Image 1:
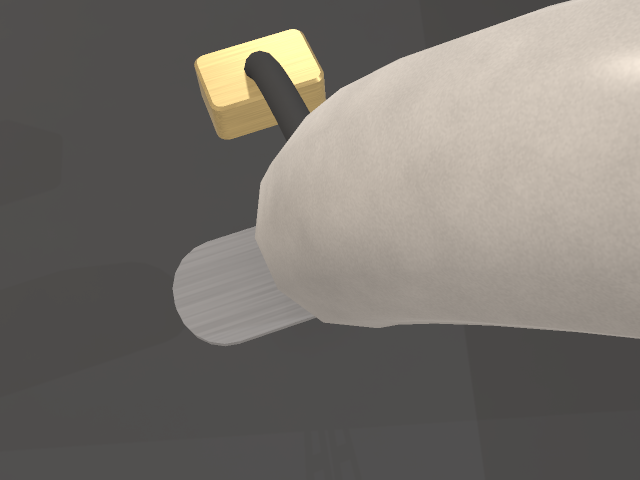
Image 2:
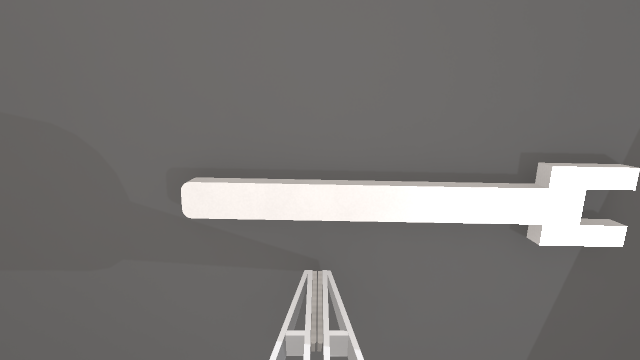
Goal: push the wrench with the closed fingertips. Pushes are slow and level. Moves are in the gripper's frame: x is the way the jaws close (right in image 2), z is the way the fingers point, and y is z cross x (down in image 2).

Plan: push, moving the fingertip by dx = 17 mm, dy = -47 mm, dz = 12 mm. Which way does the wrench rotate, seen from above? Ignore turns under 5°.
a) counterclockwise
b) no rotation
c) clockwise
c

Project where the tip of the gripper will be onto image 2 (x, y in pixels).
(367, 147)
